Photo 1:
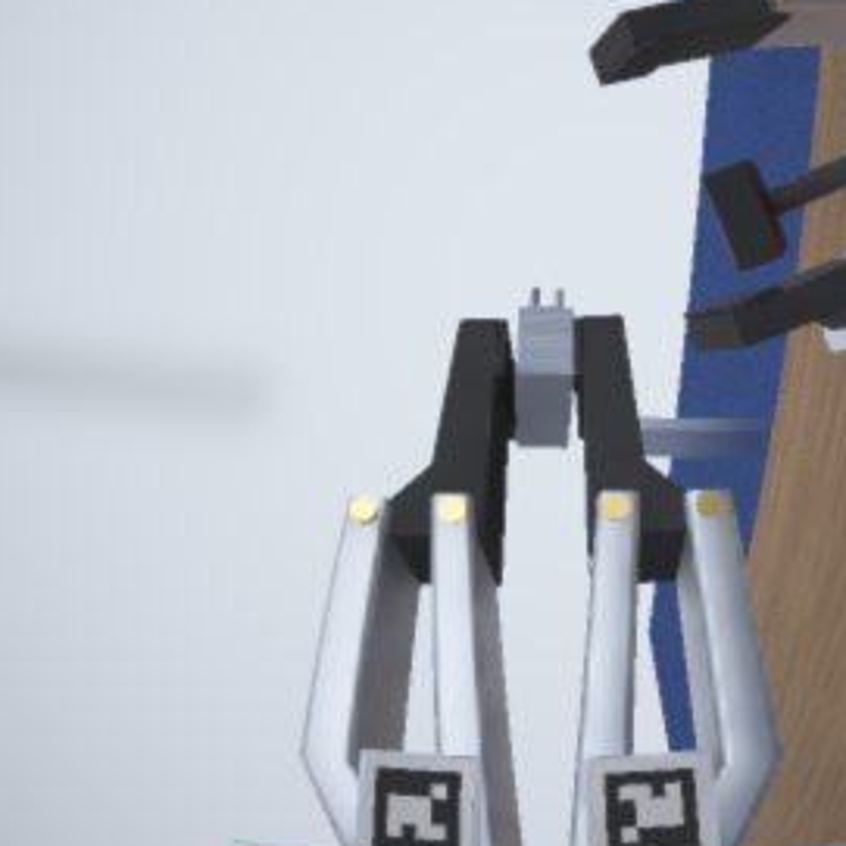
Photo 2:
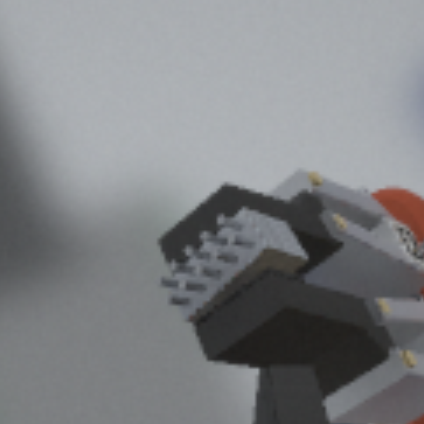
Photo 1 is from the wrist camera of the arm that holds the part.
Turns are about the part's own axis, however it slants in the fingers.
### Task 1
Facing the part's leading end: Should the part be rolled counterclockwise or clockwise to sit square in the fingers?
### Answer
Clockwise
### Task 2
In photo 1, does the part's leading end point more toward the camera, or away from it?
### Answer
Away
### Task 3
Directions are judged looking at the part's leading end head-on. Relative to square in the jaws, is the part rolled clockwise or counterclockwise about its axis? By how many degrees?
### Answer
Counterclockwise, 6°
